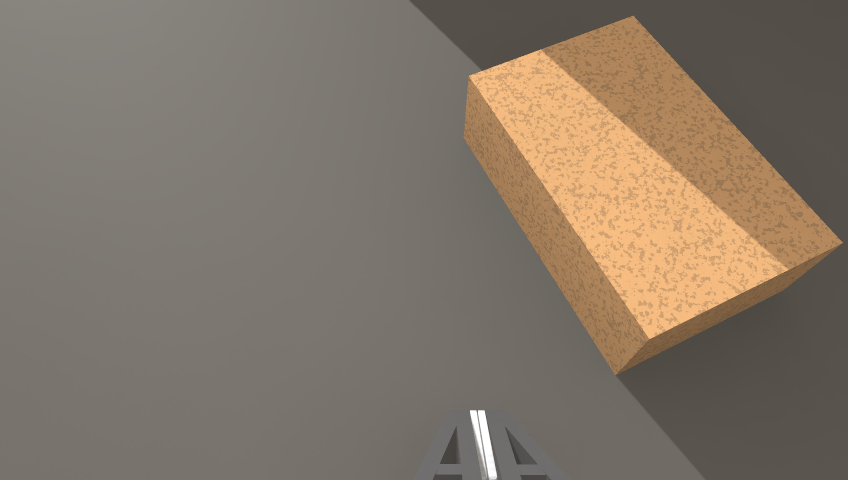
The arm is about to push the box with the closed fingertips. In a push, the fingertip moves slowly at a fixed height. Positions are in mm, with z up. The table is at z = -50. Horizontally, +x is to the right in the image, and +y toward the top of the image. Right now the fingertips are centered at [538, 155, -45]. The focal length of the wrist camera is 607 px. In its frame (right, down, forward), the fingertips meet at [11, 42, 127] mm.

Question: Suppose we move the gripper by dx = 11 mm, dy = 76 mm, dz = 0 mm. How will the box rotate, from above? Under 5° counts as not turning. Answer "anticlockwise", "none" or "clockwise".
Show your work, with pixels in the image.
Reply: The push goes from [476, 442] to [505, 149].
In the image, it goes mostly up.
The center of mass is at [624, 182]. Projected to the push's height, it's at [616, 198].
The push's line passes left of the center of mass.
Pushing up, left of the center of mass, turns it clockwise.
Answer: clockwise

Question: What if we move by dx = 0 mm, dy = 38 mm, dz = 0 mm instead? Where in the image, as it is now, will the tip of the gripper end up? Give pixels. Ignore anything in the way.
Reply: [469, 277]
